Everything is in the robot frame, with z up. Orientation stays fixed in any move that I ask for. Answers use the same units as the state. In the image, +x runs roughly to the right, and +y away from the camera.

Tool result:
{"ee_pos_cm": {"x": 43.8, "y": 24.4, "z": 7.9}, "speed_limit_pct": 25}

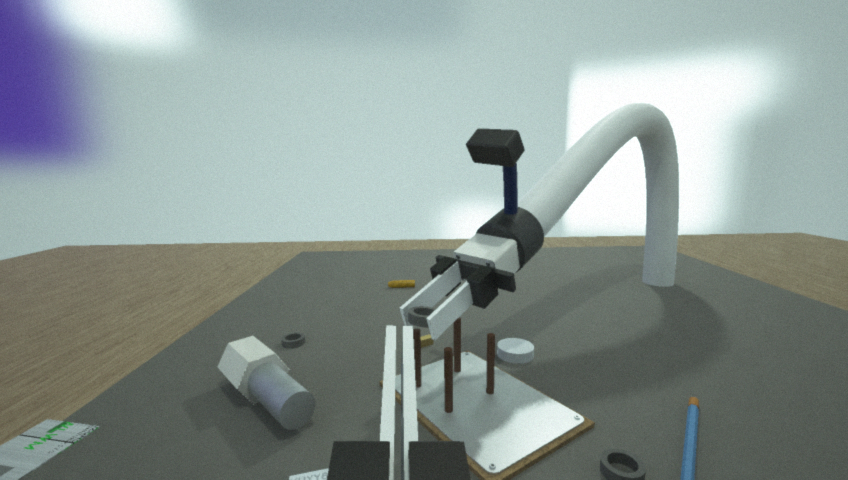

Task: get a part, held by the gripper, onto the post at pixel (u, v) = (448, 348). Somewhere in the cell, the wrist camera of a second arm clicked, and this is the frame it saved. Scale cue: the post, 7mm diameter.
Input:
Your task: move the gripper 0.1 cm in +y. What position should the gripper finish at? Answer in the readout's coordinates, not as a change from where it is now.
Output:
{"x": 43.8, "y": 24.5, "z": 7.9}
